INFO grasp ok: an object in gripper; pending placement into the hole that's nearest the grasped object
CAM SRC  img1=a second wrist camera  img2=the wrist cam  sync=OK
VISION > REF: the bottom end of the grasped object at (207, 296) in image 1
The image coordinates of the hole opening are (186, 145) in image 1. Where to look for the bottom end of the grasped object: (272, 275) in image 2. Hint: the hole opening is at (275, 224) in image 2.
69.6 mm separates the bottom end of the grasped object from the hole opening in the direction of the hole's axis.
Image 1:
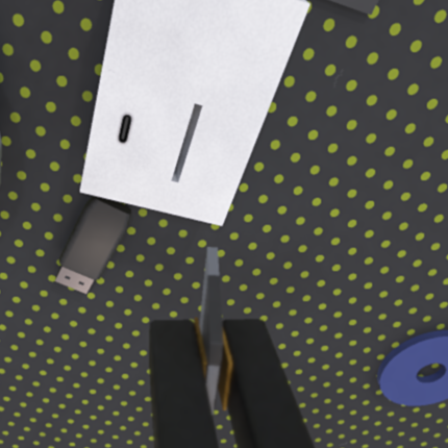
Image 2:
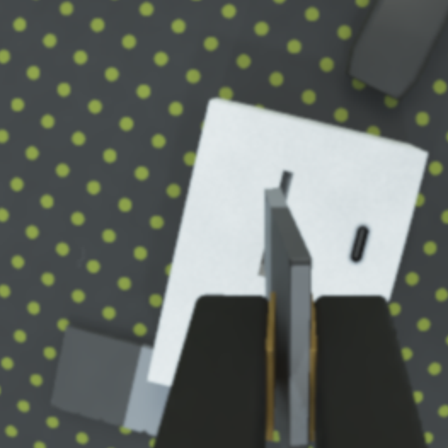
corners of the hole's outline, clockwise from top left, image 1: (194, 103), (202, 105), (178, 182), (170, 181)
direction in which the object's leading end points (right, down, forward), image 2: [-0.06, -0.19, 0.98]
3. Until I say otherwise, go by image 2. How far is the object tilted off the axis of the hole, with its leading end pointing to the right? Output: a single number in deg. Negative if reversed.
-4
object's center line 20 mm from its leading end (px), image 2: (287, 331)
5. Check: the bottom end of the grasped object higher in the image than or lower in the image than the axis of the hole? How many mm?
higher, 5.6 mm
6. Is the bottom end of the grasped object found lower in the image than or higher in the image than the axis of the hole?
higher
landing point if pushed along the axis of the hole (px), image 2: (269, 199)
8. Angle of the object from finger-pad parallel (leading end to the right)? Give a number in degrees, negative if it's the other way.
-6
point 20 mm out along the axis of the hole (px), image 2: (276, 242)
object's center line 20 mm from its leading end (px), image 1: (208, 354)
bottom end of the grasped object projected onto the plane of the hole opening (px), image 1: (188, 163)
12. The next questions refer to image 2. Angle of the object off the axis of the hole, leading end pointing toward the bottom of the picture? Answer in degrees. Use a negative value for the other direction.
-4
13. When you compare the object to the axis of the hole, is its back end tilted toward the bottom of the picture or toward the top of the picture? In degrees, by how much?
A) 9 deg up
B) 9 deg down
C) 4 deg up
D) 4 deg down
D
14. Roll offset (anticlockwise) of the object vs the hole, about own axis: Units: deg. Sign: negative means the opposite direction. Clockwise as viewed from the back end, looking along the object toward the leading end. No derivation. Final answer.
14
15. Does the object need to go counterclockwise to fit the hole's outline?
No
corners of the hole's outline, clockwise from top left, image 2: (282, 169), (294, 172), (268, 278), (257, 275)
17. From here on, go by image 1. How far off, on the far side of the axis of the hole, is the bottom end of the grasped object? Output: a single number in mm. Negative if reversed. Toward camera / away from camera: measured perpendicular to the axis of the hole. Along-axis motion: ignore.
5.7
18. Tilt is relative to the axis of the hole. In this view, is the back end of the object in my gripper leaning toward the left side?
Yes
